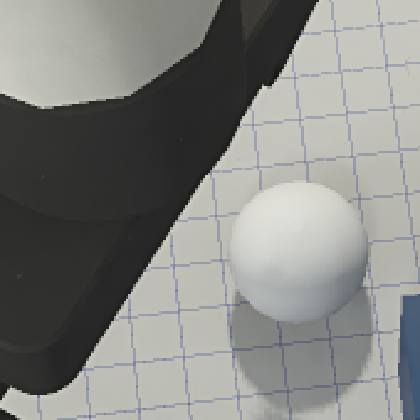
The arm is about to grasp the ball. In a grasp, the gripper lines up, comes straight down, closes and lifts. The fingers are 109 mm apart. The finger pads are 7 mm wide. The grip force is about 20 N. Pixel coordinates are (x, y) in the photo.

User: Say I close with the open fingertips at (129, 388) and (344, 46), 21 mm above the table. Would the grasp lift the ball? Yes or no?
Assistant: No
